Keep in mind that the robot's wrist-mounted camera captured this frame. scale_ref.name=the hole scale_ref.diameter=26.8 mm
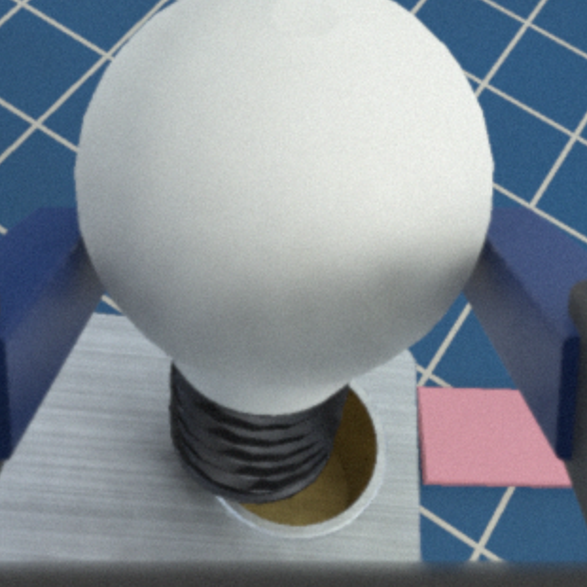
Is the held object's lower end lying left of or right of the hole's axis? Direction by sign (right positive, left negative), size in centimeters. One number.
-0.66

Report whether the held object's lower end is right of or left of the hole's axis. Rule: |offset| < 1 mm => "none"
left

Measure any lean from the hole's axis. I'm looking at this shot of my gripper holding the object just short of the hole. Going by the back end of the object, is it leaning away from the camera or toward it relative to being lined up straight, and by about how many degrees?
Away from the camera, 10°

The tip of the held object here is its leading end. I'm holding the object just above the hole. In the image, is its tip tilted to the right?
Yes

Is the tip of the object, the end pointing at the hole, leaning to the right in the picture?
Yes

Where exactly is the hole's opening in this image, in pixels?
[294, 440]

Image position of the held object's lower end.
[252, 432]

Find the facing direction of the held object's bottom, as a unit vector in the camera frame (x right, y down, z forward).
[-0.09, 0.66, 0.74]

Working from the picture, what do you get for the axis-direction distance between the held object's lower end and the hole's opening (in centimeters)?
0.27

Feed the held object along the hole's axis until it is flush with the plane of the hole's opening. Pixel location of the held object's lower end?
[250, 438]

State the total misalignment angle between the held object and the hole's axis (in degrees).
11
